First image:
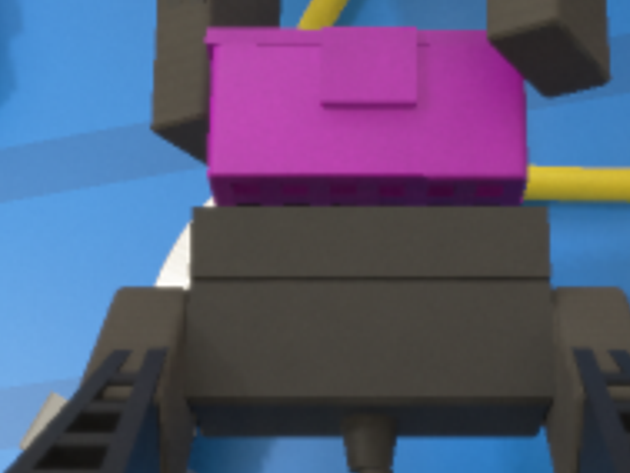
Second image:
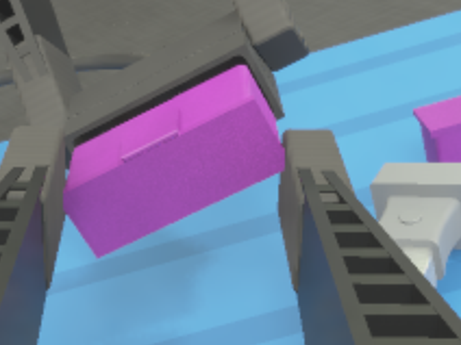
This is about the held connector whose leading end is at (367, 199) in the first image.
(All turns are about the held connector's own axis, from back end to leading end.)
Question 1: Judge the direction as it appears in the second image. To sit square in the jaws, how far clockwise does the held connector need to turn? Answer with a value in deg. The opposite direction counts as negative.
29.4
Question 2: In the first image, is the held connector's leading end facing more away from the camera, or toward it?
toward
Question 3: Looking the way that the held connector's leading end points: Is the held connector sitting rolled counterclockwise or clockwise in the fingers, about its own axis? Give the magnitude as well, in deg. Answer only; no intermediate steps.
29.4° counterclockwise
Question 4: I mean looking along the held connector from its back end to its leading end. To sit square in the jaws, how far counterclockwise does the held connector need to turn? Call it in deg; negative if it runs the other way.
-29.4
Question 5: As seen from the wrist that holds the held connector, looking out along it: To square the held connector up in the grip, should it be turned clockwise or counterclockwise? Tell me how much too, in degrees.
29.4° clockwise
